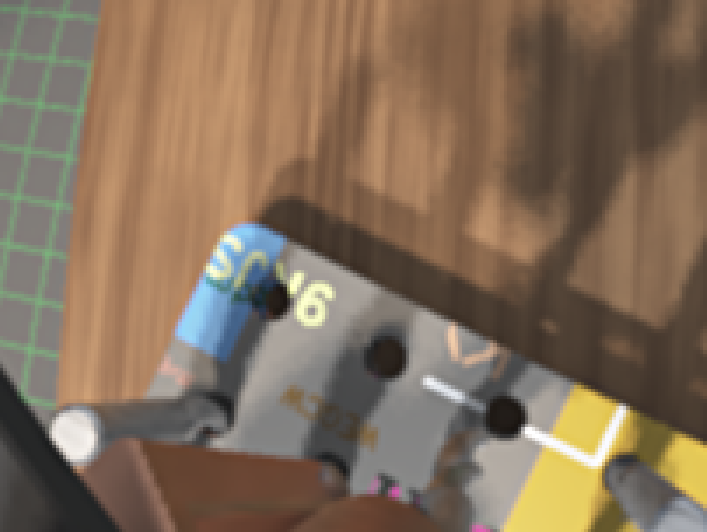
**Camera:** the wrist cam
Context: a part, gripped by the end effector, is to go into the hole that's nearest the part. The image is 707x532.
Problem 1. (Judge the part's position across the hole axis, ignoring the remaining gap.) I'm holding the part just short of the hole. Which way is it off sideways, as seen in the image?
Left.

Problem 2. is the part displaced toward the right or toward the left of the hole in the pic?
toward the left

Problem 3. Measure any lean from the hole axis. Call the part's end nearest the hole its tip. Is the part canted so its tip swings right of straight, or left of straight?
Right

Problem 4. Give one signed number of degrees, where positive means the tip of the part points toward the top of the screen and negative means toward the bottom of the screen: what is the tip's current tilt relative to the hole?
11

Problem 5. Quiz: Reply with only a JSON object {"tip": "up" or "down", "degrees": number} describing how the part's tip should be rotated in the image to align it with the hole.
{"tip": "down", "degrees": 11}

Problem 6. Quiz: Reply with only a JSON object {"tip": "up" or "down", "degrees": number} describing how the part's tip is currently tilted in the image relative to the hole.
{"tip": "up", "degrees": 11}

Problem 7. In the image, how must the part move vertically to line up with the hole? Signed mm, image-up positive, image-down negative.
+2.6 mm
